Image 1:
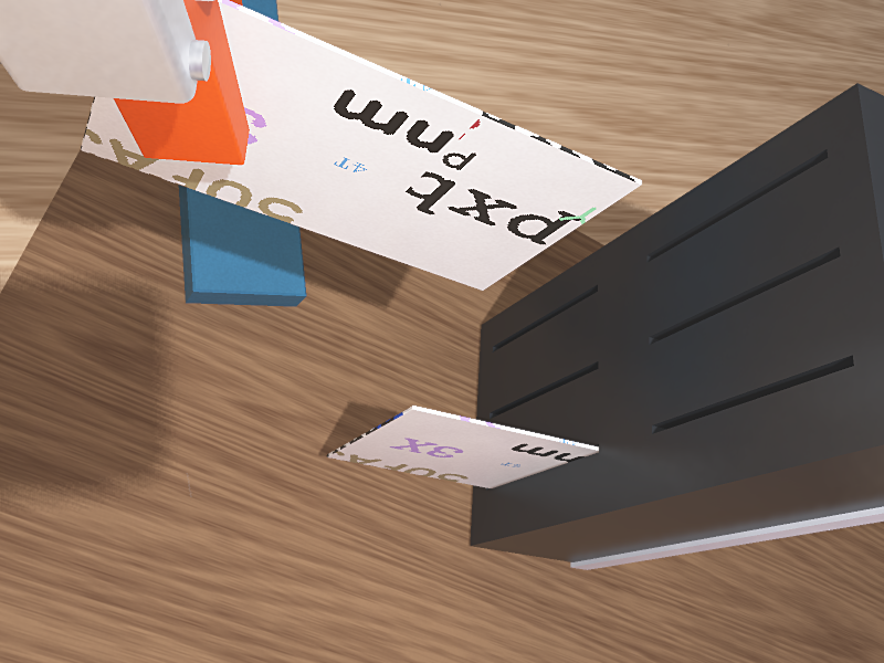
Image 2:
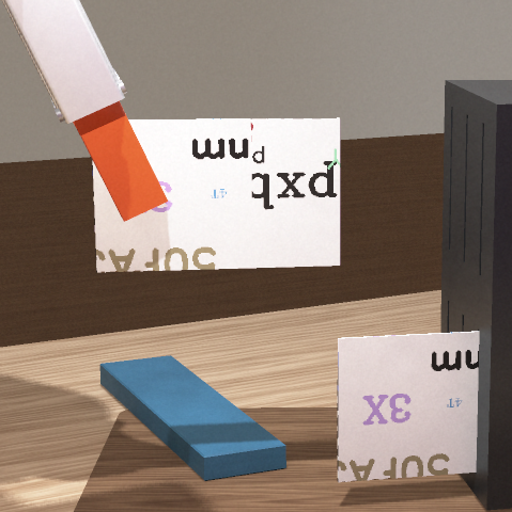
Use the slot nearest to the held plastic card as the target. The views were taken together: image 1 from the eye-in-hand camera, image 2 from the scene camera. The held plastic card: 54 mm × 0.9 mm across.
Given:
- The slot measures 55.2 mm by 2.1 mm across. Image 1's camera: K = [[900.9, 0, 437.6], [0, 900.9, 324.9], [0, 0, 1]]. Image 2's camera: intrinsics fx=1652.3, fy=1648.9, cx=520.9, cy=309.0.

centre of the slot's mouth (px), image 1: (733, 301)
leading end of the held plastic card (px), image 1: (552, 242)
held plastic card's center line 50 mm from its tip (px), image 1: (313, 150)
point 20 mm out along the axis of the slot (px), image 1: (660, 277)
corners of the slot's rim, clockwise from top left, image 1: (649, 336), (837, 247), (839, 256), (650, 344)
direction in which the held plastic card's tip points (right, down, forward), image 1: [0.88, 0.29, 0.38]
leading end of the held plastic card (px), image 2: (340, 192)
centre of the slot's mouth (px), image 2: (465, 189)
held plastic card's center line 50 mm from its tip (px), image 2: (198, 195)
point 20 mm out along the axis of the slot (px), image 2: (412, 190)
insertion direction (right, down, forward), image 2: [0.96, -0.04, 0.28]
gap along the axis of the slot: 46.7 mm
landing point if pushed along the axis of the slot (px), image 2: (465, 189)
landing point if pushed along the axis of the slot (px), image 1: (733, 302)
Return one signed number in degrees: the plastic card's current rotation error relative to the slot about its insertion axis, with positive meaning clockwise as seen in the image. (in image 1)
1.6
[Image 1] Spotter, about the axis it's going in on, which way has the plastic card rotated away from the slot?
Clockwise
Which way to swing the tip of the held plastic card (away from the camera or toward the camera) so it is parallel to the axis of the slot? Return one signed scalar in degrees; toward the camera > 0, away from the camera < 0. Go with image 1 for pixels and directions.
-2.0
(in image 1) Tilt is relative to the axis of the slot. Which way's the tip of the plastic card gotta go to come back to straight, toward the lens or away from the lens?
Away
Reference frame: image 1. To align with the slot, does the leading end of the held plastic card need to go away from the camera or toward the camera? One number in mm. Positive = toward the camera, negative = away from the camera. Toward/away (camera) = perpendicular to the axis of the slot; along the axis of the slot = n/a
0.0
